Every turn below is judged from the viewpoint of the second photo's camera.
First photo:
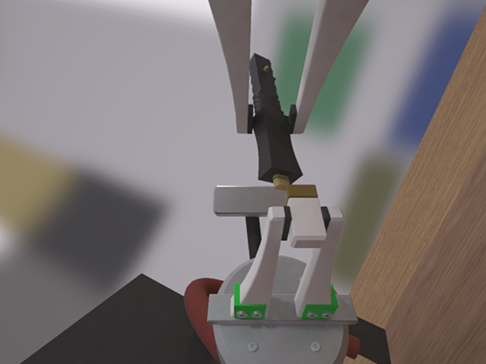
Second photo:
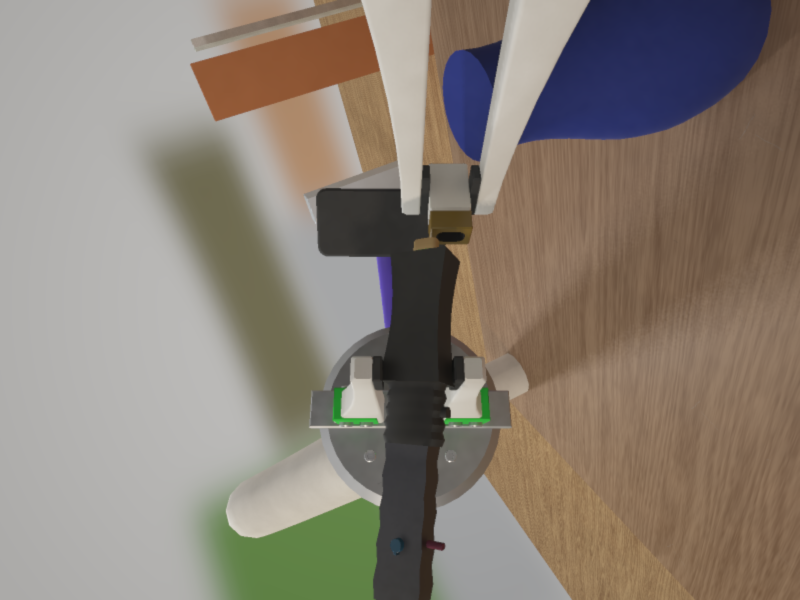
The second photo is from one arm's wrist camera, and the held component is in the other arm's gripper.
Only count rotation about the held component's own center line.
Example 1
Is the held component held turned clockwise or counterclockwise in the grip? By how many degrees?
counterclockwise, 28 degrees
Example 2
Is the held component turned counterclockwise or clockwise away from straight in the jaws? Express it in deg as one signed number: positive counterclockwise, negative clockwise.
28
